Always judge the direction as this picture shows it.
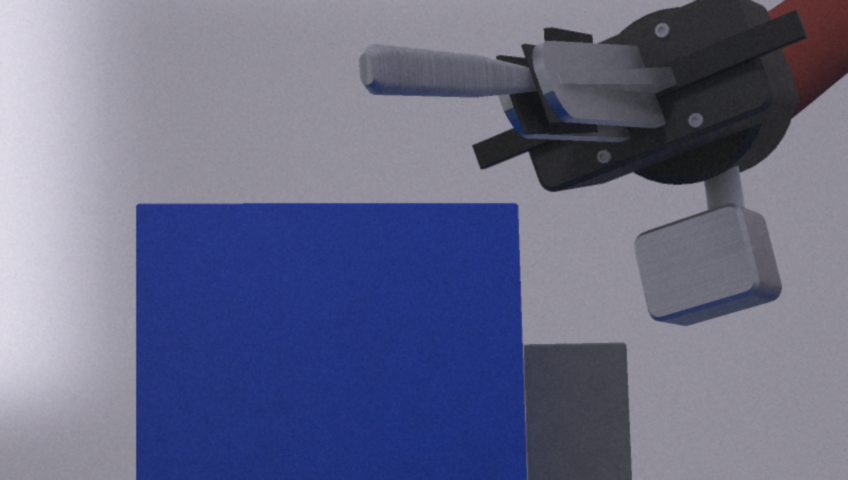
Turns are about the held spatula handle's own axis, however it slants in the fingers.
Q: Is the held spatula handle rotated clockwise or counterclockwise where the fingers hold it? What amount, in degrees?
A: Clockwise, 17.6 degrees

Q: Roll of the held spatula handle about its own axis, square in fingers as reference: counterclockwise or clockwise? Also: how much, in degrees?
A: Clockwise, 17.6 degrees
